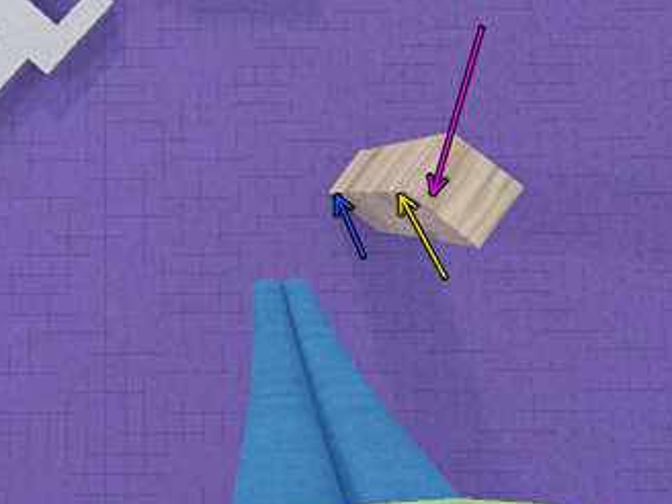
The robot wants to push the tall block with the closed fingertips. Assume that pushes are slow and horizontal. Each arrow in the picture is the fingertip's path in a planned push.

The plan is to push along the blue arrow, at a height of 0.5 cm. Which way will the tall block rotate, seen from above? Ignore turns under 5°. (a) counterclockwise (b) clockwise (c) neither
b
